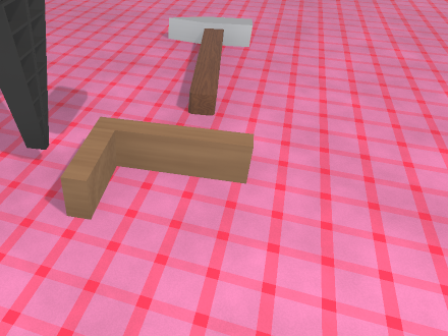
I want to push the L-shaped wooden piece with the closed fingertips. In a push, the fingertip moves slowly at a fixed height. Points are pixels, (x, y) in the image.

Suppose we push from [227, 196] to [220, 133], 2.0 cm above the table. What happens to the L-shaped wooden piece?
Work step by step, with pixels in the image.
In the image, it goes mostly up.
The center of mass is at [145, 156]. Projected to the push's height, it's at [145, 150].
The push's line passes right of the center of mass.
Pushing up, right of the center of mass, turns it counterclockwise.
Answer: It slides, and turns counterclockwise by about 25° (seen from above).
